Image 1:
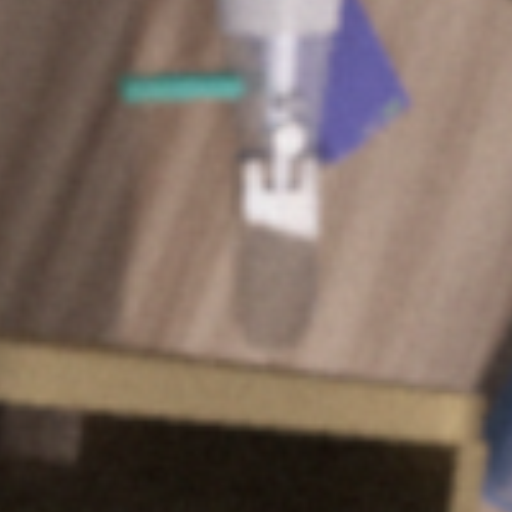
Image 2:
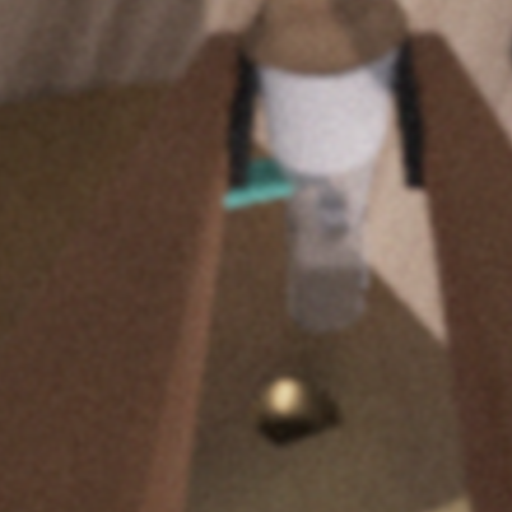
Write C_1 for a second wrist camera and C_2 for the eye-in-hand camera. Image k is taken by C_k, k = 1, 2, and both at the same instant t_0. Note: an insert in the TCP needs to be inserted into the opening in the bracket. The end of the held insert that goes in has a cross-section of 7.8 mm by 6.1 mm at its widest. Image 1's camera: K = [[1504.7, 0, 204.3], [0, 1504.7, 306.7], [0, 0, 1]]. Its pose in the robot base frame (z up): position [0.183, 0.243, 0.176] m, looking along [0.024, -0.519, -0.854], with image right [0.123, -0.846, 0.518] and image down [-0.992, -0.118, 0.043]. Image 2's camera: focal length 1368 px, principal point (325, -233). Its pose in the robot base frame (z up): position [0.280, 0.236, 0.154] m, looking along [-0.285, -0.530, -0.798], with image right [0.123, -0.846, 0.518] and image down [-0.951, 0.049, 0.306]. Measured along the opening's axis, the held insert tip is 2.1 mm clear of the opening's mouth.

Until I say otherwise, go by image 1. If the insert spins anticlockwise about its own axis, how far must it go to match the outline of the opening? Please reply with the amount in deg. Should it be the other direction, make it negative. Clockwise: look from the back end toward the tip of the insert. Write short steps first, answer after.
Across its tip, its midline runs from (248, 346) to (296, 342)
Matched to the opening, that would run from (251, 348) to (293, 340)
So it's rolled about 16° clockwise
Answer: 16

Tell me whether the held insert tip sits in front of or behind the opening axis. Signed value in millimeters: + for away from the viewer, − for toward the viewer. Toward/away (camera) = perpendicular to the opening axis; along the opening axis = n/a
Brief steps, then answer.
Image 1: tip at (272, 344), opening at (246, 364)
Image 2: tip at (326, 317), opening at (297, 416)
Let g be the gap along the axis, d the offset away from image 1's camera, and s the offset to the right in image 1
s ≈ 2.2 mm
In image 1 it looks 2.2 mm out along the axis: 1.0 g + 0.01 d = 2.2
In image 2 it looks 9.7 mm out along the axis: 0.74 g + 0.67 d + 0.03 s = 9.7
Solving: g = 2.1 mm, d = 12.1 mm
Answer: 12.1

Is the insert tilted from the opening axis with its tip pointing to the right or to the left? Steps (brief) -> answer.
Tip at (272, 344)
30 mm back along its center line: (277, 29)
If it were straight, that would be at (310, 35)
The difference has a component of 33.4 px to the left
At about 10.77 px/mm, that's 33.4 / 10.77 = 3.1 mm
Its back end leans asin(3.1 / 30) = 6° that way, so its tip points to the right
Answer: Right

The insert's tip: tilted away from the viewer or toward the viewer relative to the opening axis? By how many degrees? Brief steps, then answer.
If it were straight, the insert would be seen about 90° from end-on
It's seen about 70° from end-on
Its back end leans 90 - 70 = 20° toward the viewer, so its tip points away from the viewer
Answer: Away, 20°
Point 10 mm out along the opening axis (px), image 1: (260, 251)
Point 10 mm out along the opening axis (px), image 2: (309, 330)
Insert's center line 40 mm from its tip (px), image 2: (326, 60)
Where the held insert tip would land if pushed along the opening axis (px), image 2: (323, 333)
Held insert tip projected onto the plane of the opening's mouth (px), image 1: (270, 365)
